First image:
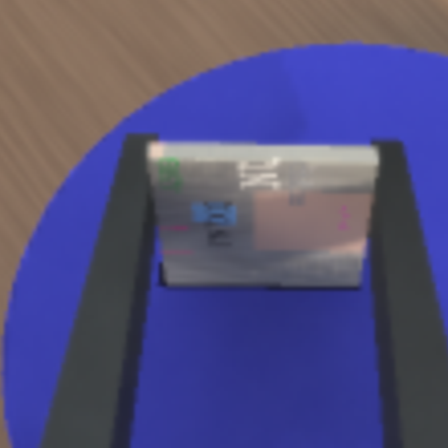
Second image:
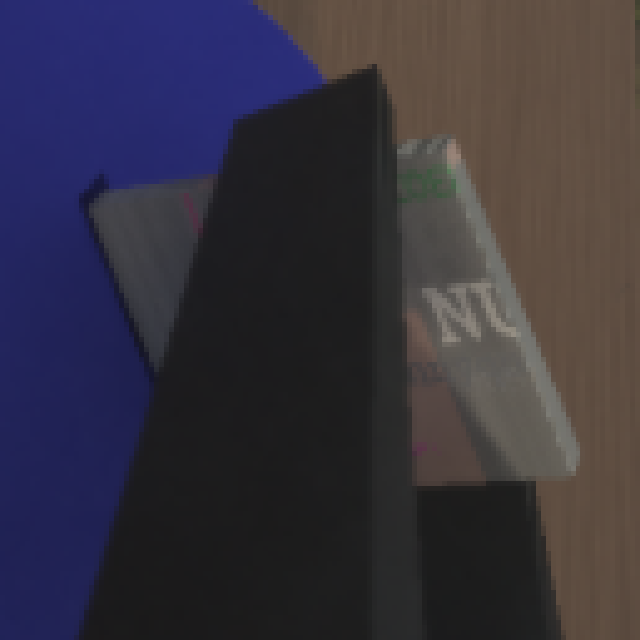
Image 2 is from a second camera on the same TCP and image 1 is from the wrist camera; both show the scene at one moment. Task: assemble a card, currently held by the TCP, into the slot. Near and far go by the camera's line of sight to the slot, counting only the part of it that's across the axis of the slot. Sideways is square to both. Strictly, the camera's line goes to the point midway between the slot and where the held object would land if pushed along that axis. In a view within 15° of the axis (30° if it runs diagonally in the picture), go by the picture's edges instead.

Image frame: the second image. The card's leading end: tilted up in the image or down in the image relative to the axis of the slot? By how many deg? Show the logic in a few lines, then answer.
Leading end at (152, 344)
30 mm back along its center line: (488, 306)
If it were straight, that would be at (489, 311)
The difference has a component of 5.4 px up in the image
At about 16.59 px/mm, that's 5.4 / 16.59 = 0.3 mm
Its tail end leans asin(0.3 / 30) = 1° that way, so its leading end points down in the image
Answer: down, 1°
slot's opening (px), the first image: (259, 276)
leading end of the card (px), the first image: (263, 278)
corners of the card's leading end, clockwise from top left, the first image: (167, 269), (358, 272), (358, 287), (166, 284)
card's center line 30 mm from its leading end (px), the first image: (263, 161)
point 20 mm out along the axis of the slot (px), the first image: (261, 203)
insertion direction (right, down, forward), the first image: [-0.04, 0.49, 0.87]
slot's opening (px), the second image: (150, 337)
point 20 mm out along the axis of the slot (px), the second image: (365, 315)
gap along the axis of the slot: 0.3 mm
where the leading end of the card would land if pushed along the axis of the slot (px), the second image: (150, 344)
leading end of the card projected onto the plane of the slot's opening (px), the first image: (262, 279)
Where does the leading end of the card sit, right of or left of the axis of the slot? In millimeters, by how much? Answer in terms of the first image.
right, 0.4 mm
